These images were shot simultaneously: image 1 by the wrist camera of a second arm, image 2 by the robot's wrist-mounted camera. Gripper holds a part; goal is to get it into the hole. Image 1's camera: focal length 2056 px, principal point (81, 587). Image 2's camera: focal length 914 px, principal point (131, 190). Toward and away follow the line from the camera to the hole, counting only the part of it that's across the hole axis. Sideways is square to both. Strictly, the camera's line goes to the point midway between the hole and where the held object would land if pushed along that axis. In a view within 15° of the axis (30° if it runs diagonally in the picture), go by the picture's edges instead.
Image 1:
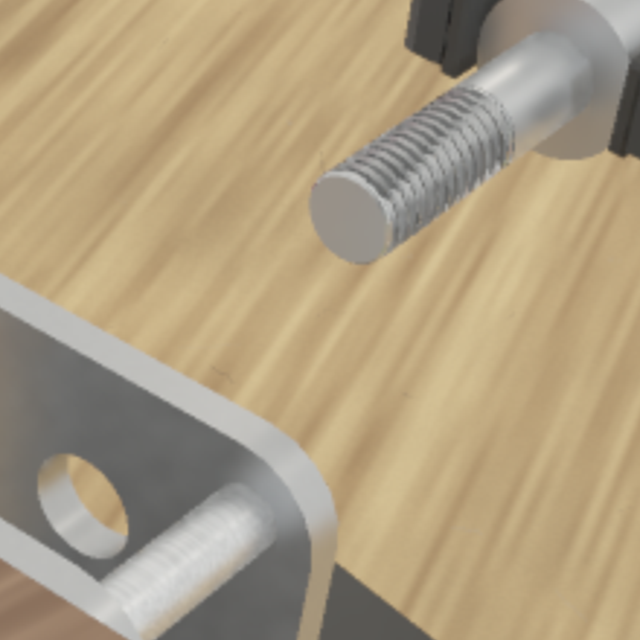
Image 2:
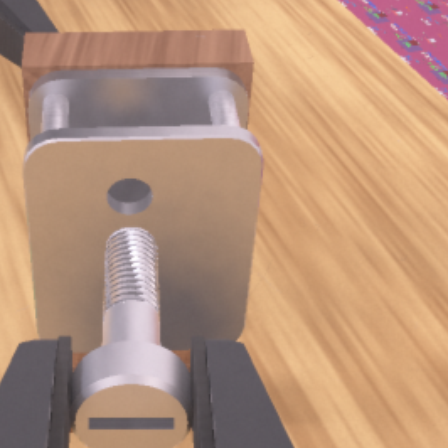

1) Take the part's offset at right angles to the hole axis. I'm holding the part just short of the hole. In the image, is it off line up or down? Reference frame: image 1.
up

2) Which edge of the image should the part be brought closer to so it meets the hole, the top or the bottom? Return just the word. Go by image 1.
bottom

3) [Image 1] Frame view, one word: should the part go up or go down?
down

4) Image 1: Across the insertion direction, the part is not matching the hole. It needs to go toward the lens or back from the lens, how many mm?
Back from the lens, 9 mm.

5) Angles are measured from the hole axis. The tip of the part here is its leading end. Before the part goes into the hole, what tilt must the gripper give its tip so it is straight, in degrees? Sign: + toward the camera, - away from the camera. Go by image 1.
+4°

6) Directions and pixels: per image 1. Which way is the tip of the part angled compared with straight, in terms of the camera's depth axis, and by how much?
Away from the camera, 4°
